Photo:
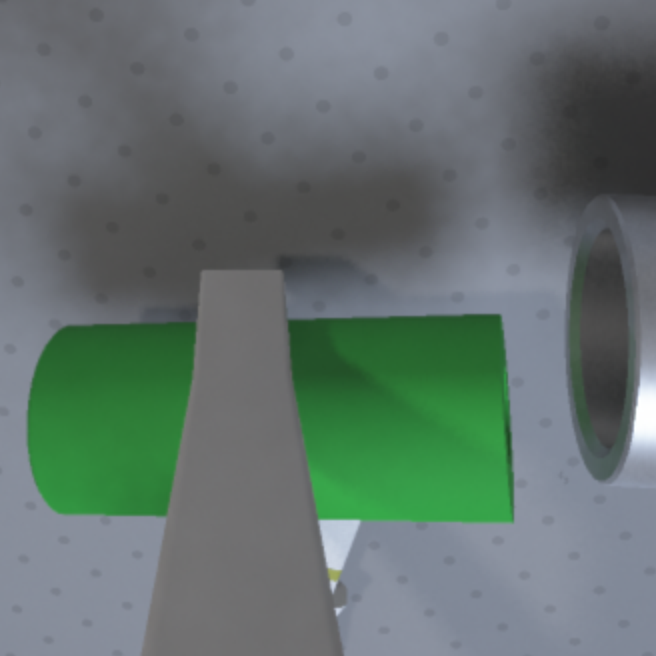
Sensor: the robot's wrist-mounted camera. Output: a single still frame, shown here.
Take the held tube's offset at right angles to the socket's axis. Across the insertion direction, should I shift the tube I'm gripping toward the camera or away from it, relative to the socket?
I should shift it toward the camera.
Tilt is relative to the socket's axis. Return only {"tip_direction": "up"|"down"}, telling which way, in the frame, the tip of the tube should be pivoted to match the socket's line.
{"tip_direction": "down"}
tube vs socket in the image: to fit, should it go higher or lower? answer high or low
high
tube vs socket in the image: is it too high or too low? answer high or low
low
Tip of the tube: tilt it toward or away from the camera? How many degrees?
Away, 12°
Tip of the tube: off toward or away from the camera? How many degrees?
Toward, 12°
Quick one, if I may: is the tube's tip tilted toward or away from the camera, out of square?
Toward
